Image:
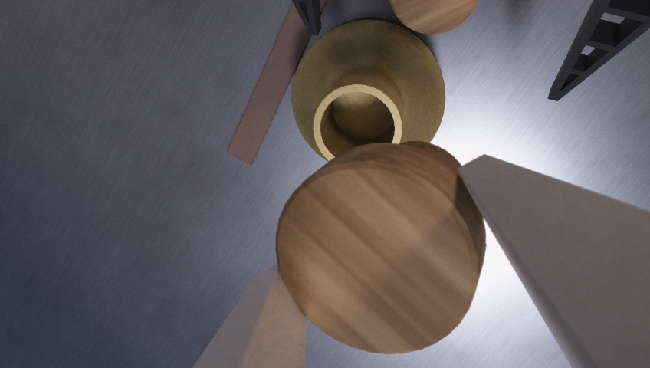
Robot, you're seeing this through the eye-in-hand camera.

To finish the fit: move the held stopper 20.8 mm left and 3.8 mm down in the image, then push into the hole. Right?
No. Swing the held stopper's tail end 13° right, pivoting on its leading end. Then make that move, and push it straight in.
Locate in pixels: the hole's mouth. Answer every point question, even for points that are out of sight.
(357, 128)
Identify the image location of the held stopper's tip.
(417, 192)
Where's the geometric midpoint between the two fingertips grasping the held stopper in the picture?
(378, 234)
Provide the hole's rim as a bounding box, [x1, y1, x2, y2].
[320, 91, 394, 164]
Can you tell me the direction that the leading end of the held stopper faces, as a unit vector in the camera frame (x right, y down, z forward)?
[0.34, -0.30, 0.89]
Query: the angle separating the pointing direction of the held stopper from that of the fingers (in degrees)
19
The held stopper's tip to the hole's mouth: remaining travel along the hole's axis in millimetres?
Can't tell exactly when looking along the axis: about 78 to 101 mm. A side view would settle it.
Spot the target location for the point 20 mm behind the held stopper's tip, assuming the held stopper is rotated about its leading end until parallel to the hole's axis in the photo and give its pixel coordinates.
(419, 223)
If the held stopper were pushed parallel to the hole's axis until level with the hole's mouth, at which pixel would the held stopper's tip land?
(414, 120)
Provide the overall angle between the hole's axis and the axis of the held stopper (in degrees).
13
